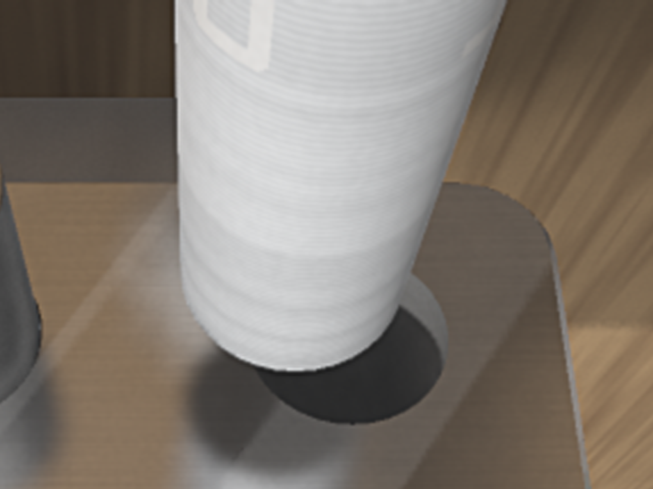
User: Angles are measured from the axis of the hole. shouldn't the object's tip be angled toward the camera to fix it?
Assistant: yes
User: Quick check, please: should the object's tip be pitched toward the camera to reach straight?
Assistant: Yes
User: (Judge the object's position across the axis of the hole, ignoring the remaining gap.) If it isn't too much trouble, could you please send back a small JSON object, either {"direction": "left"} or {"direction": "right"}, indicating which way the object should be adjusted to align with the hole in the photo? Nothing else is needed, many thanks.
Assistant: {"direction": "right"}
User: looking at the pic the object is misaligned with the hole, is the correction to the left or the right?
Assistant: to the right
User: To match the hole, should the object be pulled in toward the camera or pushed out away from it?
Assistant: Pushed out
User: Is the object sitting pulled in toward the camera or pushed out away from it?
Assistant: Pulled in toward the camera, 3 mm.
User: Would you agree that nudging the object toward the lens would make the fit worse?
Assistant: Yes
